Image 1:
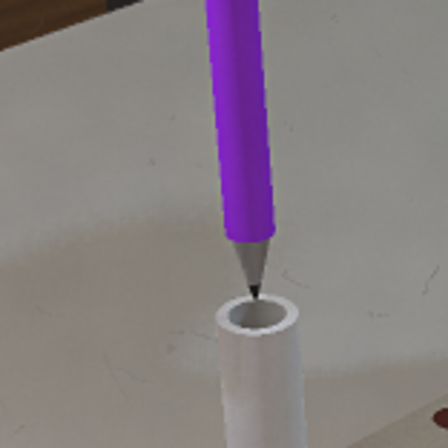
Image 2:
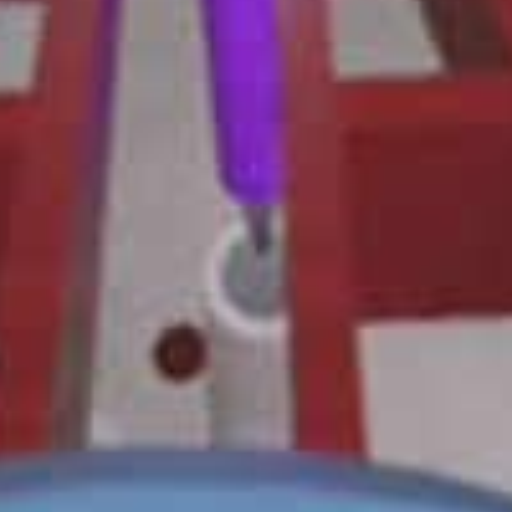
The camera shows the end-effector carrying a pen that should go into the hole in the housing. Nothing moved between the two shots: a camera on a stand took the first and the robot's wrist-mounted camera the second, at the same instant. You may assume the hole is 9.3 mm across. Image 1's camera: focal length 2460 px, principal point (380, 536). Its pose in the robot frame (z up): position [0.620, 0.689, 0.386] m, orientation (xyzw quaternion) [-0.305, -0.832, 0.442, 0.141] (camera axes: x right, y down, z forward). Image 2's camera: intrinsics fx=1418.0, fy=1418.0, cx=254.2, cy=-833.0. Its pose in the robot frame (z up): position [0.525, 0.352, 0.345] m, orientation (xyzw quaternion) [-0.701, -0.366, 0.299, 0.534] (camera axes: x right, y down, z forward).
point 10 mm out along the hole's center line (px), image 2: (261, 198)
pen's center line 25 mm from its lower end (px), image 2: (245, 59)
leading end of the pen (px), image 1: (255, 298)
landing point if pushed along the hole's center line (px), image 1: (256, 314)
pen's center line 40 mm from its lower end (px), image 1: (236, 55)
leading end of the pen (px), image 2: (263, 252)
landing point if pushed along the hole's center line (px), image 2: (264, 274)
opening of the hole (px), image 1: (257, 314)
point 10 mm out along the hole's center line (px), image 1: (253, 258)
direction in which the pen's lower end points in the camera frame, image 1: [0.04, 0.85, 0.53]
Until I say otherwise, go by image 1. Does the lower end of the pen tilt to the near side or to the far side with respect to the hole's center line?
near side
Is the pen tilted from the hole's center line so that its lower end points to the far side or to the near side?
near side
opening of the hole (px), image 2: (264, 273)
